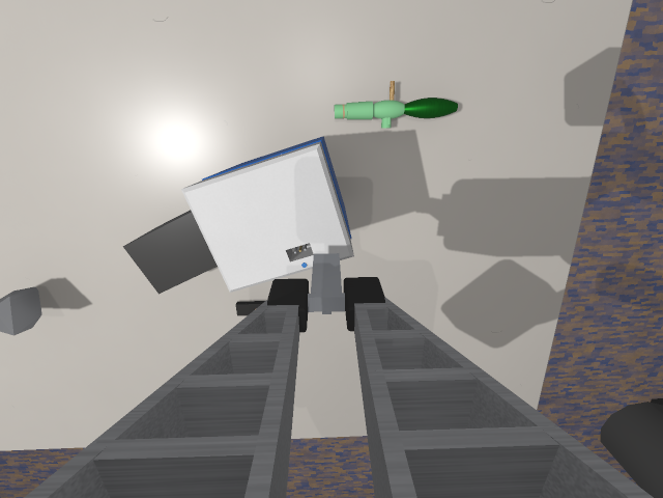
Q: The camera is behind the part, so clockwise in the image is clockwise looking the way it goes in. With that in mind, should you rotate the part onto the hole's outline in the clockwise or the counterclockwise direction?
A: Rotate it in the counterclockwise direction.

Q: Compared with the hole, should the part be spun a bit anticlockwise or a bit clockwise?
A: anticlockwise

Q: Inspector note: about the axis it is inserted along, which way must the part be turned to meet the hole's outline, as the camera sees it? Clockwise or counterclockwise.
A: counterclockwise

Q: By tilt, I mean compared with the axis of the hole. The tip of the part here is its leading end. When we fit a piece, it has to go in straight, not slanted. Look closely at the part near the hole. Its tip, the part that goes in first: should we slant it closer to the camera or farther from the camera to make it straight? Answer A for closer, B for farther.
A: B

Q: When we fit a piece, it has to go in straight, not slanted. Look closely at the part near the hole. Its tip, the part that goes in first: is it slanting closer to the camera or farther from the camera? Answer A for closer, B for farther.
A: A

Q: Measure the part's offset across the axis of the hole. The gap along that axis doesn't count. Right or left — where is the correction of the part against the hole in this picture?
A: Left

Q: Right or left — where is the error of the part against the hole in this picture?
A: Right

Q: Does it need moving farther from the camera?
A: Yes.
